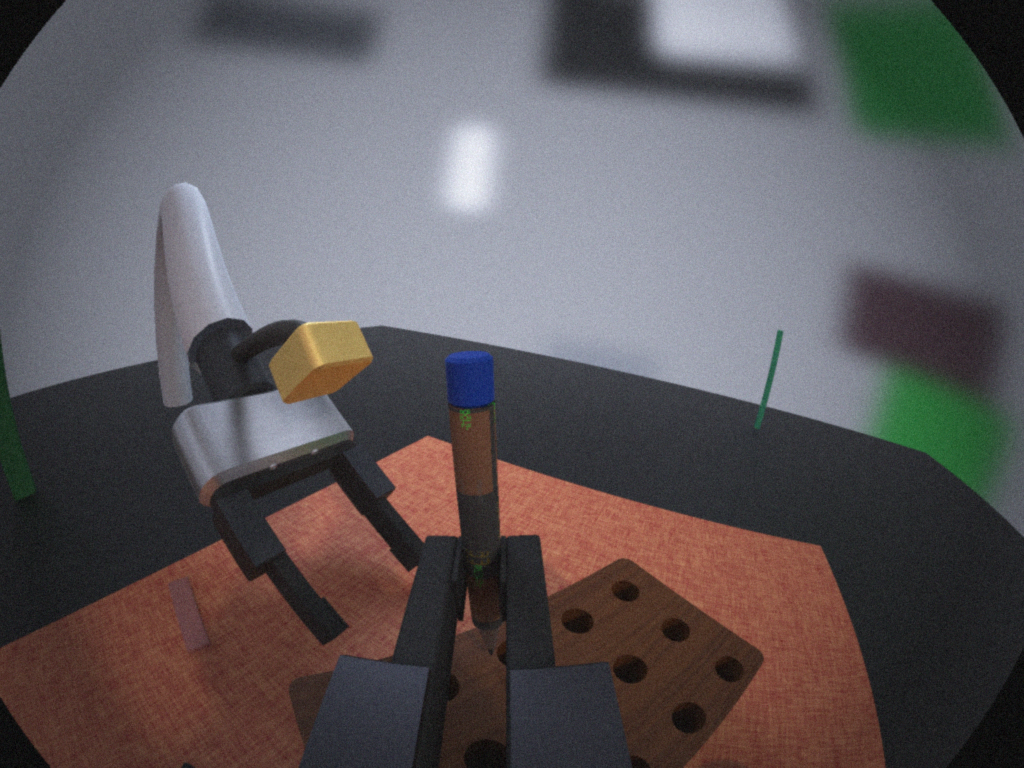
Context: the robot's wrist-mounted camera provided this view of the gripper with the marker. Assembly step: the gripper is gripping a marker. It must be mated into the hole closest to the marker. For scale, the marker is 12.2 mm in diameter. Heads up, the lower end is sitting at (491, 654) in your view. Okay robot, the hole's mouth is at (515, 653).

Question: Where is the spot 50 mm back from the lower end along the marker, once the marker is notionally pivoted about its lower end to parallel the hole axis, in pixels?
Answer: (505, 580)
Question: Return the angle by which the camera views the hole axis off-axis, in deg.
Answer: 33.1 degrees
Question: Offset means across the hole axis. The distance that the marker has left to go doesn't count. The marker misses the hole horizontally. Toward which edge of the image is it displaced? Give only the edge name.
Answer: left
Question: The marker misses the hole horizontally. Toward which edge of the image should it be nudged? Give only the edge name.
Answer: right
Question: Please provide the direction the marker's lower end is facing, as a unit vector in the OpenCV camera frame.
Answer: [0.03, 0.96, 0.29]
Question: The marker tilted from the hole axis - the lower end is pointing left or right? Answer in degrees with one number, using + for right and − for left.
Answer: 8.1
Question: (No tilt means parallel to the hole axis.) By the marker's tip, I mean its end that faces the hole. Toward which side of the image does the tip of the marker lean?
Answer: Right
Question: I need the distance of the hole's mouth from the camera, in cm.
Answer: 17.5 cm
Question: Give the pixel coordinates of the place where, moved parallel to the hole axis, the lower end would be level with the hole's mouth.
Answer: (490, 657)
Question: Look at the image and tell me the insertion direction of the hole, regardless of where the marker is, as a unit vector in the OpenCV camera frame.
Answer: [-0.11, 0.95, 0.29]
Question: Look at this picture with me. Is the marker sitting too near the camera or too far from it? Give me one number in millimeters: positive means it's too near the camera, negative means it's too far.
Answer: +5 mm
